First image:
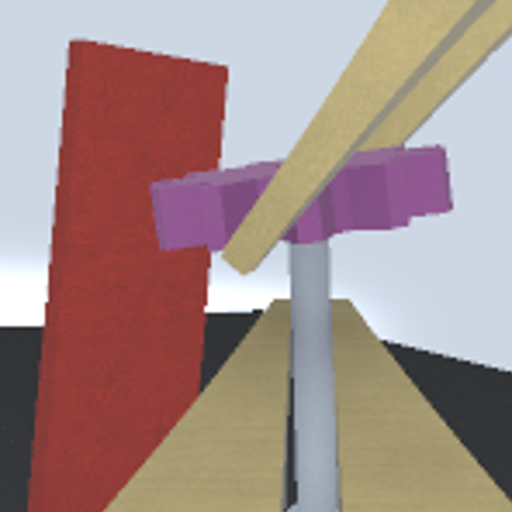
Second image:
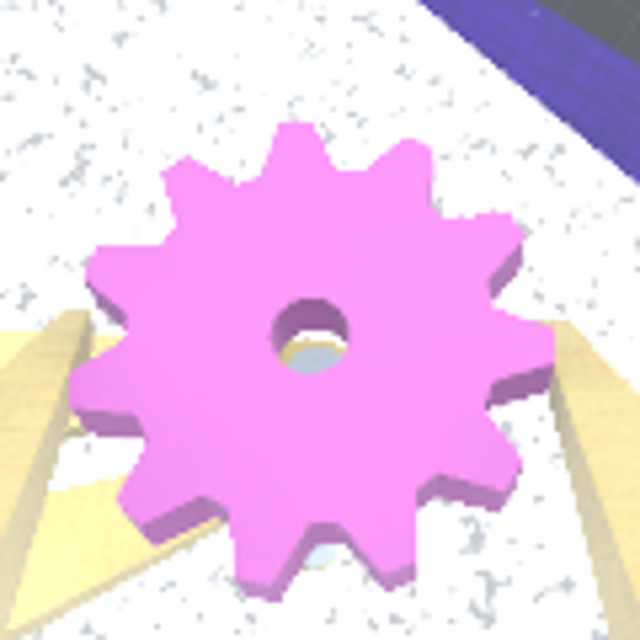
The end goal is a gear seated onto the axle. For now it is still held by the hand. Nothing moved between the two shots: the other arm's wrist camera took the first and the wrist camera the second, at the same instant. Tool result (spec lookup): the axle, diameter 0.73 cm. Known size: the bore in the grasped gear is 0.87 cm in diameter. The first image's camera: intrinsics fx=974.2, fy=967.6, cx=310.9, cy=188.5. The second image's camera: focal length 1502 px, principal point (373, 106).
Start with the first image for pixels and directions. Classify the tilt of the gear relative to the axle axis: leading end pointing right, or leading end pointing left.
right

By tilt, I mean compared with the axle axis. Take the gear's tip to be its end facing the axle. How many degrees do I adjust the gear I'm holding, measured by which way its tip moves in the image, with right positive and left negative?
-6°

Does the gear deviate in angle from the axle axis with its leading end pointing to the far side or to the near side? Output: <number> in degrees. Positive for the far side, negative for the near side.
3

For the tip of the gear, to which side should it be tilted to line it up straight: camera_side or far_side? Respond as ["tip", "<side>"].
["tip", "camera_side"]
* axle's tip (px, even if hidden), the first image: (308, 238)
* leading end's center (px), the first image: (305, 222)
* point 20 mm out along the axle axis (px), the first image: (305, 127)
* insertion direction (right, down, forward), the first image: [0.03, 1.00, 0.04]
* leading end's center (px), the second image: (315, 365)
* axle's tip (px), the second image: (317, 376)
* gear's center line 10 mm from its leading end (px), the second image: (310, 336)
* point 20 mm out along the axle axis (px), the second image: (318, 331)
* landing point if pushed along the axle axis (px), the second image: (315, 371)
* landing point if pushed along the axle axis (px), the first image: (305, 238)
